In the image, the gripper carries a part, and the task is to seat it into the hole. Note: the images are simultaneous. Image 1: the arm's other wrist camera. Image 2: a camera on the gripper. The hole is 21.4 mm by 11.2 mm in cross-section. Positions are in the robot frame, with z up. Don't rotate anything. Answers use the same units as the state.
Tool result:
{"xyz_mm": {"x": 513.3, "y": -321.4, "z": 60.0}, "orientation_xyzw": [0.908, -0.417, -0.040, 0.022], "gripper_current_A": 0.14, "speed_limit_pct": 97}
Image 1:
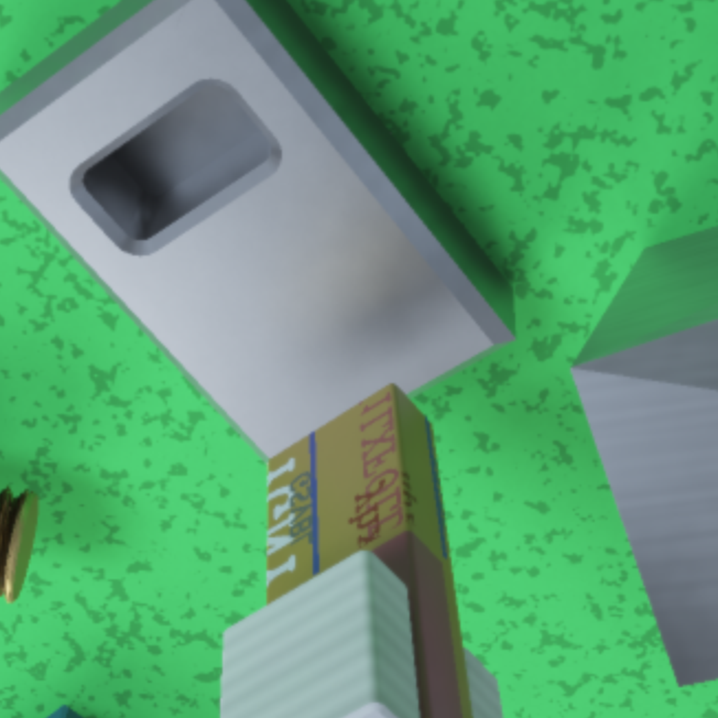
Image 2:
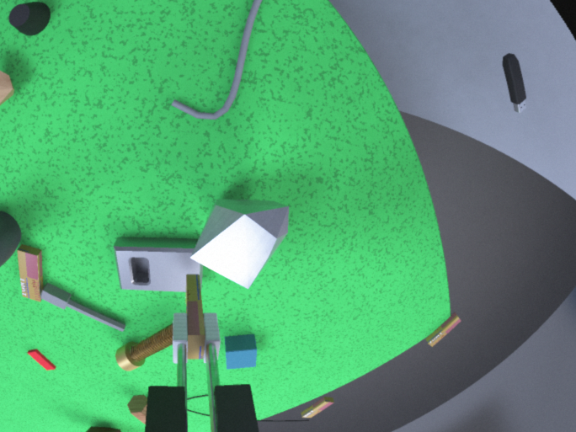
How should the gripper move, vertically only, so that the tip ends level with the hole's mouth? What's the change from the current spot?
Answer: {"x": 0.0, "y": 0.0, "z": -12.0}
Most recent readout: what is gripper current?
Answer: 0.14 A
